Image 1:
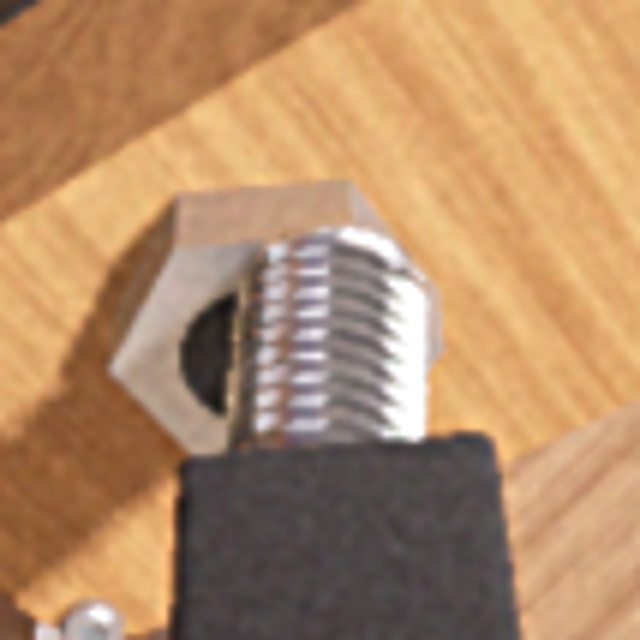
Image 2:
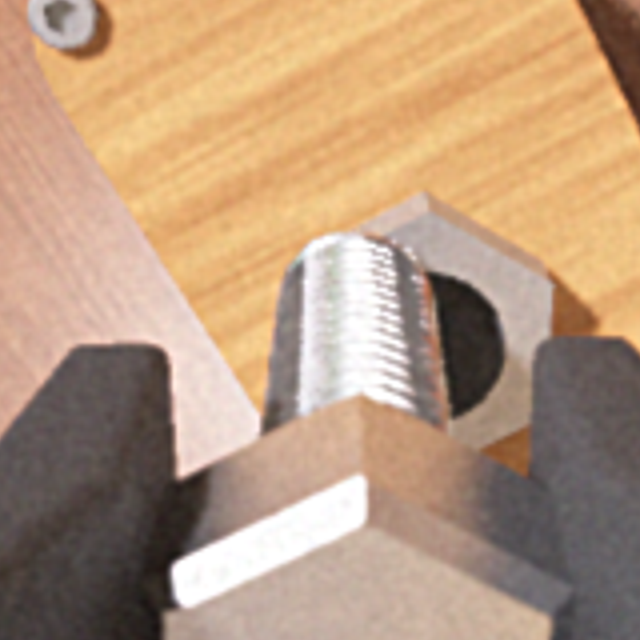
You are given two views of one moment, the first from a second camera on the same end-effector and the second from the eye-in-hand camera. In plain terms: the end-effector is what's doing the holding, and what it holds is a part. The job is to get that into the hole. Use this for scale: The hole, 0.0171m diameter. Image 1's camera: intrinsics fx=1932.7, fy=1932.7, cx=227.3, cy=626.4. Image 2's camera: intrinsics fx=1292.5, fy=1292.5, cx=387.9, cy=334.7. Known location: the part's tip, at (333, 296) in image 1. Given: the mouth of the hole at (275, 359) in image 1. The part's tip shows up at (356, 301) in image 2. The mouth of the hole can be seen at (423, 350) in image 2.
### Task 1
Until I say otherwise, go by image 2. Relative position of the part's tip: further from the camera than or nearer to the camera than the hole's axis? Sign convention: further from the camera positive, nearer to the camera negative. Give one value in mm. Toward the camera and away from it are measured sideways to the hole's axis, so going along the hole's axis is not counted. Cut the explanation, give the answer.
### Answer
-6.2
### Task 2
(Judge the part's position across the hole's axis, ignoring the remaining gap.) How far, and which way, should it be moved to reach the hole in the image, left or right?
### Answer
6.4 mm right
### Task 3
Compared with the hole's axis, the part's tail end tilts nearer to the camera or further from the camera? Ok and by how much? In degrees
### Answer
Further, 4 degrees
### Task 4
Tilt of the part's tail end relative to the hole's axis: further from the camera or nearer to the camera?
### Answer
Further
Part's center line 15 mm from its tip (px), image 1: (325, 416)
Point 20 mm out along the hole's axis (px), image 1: (277, 522)
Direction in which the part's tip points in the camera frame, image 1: [0.07, -0.75, 0.66]
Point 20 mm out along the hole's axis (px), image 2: (436, 432)
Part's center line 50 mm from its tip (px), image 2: (356, 600)
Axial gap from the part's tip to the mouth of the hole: 0.6 mm
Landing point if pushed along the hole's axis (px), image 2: (355, 299)
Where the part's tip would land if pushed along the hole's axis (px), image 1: (332, 291)
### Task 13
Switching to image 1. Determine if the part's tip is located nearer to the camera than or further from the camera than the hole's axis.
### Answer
Nearer
